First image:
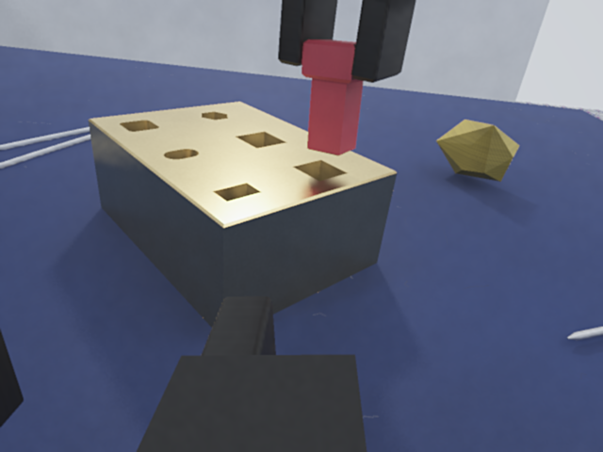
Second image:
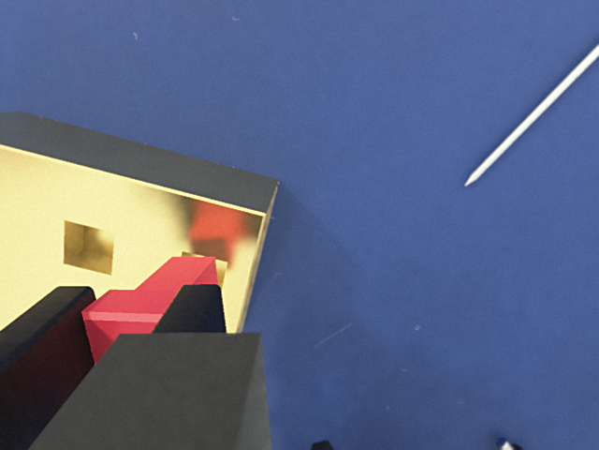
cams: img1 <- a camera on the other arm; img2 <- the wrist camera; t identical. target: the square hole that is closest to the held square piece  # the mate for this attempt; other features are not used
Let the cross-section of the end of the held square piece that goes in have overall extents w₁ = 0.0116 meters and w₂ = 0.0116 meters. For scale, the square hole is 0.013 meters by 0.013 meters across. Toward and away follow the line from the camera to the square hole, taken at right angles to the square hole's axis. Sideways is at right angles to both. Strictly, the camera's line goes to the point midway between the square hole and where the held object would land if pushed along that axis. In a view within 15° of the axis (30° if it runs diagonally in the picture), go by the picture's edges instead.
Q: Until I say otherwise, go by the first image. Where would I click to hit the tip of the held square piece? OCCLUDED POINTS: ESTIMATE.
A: (331, 149)
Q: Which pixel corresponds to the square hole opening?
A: (320, 169)
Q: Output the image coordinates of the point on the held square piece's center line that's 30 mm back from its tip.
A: (340, 49)
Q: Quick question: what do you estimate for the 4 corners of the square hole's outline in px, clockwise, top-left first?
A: (292, 166), (320, 159), (348, 173), (319, 181)
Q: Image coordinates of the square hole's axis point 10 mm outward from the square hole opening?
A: (323, 140)
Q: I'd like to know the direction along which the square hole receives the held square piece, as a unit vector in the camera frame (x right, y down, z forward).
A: [-0.10, 0.86, 0.50]
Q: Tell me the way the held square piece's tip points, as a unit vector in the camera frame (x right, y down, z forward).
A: [-0.06, 0.90, 0.43]
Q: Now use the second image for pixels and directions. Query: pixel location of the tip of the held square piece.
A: (196, 276)
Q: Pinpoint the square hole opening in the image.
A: (201, 276)
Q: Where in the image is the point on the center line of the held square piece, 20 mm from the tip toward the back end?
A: (160, 318)
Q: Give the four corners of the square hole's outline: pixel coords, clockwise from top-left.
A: (182, 251), (227, 262), (219, 300), (176, 289)
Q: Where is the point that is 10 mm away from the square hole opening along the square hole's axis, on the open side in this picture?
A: (190, 295)
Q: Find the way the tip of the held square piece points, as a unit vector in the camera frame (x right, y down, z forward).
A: [0.11, -0.31, 0.94]
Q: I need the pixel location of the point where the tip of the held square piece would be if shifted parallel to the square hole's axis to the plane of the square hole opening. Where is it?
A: (203, 265)
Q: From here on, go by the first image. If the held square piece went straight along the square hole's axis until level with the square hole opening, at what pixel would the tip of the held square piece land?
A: (328, 167)
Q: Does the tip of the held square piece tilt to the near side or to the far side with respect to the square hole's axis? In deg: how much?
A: Near side, 5°
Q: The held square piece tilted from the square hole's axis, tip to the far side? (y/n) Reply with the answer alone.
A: No
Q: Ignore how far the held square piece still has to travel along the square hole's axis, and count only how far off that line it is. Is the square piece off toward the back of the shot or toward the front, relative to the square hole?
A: Toward the back
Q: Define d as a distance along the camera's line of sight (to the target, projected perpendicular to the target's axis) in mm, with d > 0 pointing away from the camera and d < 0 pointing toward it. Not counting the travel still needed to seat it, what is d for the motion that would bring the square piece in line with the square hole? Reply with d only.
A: -3
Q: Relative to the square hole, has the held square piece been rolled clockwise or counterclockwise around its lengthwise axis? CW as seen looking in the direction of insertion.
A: Counterclockwise
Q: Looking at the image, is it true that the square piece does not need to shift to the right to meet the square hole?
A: Yes
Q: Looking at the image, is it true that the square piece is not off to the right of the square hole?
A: No
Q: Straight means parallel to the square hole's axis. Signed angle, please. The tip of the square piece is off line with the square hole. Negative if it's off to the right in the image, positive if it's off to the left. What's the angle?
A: -2°
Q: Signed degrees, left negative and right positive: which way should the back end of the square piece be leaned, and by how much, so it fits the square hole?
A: +2°
